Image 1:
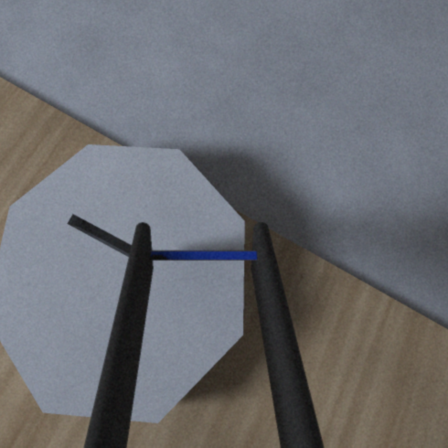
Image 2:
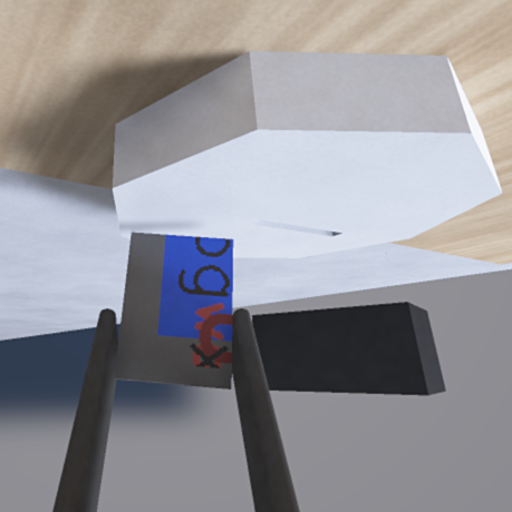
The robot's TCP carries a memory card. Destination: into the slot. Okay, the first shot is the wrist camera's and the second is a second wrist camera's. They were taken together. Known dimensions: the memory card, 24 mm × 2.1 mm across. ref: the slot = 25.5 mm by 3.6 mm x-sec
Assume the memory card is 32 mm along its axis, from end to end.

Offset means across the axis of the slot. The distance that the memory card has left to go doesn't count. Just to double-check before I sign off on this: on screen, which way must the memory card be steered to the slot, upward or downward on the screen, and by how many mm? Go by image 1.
Upward, 5.1 mm
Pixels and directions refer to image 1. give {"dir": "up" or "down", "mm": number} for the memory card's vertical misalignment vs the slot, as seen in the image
{"dir": "down", "mm": 5.1}
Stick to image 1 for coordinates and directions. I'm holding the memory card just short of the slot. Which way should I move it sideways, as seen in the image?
Left.
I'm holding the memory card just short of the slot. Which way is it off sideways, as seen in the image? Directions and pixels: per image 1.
Right.
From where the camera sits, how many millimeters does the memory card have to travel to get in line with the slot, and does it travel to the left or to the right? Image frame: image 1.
29.4 mm, to the left
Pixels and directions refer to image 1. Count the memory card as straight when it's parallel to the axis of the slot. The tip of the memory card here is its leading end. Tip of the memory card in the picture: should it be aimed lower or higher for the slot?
lower
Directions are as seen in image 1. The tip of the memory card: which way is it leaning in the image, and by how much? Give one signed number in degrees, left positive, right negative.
5°
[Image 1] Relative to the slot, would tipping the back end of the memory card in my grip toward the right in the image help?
No
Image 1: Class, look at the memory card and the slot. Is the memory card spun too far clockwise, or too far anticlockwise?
anticlockwise
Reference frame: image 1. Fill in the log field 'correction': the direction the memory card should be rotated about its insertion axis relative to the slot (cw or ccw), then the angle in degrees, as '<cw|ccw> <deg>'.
cw 26
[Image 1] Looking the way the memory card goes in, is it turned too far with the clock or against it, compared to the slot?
Against it
